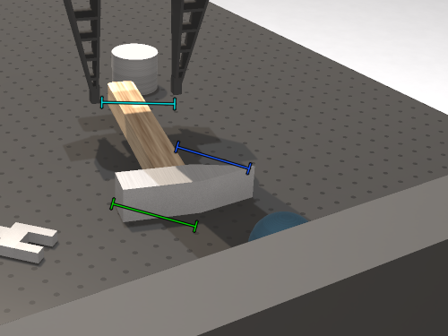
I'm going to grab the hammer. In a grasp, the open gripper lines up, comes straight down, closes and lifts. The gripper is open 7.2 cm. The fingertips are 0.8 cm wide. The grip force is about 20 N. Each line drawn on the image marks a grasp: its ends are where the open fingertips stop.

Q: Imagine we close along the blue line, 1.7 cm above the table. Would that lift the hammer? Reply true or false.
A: false
